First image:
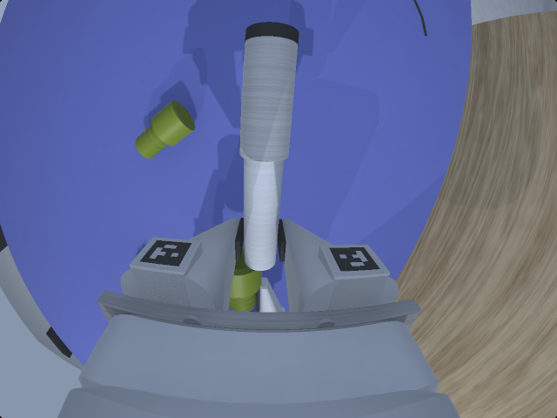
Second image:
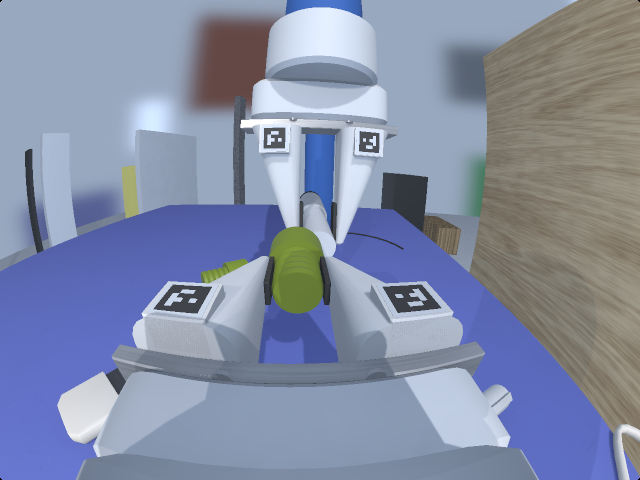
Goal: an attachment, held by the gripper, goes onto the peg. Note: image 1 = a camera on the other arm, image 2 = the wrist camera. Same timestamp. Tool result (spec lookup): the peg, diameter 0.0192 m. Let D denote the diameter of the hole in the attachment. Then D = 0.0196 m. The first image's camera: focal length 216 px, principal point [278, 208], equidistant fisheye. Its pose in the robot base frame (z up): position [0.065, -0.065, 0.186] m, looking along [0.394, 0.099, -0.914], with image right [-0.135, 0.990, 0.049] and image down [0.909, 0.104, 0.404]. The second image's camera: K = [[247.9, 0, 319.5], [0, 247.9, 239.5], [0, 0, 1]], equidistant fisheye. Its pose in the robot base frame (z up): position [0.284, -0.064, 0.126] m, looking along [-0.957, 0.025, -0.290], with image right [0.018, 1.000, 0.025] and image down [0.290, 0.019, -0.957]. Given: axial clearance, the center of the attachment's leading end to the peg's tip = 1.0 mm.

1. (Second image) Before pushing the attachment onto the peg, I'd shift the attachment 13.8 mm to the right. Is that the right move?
Yes. It's already straight, so go ahead.
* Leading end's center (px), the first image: [238, 258]
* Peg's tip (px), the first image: [260, 260]
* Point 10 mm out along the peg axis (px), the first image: [259, 271]
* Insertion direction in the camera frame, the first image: [0.07, -0.88, -0.47]
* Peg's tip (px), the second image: [319, 247]
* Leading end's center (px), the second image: [296, 250]
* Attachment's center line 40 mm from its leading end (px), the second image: [297, 287]
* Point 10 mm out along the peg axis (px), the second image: [321, 254]
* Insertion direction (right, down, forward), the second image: [-0.08, -0.36, 0.93]
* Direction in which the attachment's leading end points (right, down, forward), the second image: [-0.10, -0.36, 0.93]
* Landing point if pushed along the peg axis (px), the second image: [296, 249]
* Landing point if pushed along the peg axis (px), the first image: [238, 257]
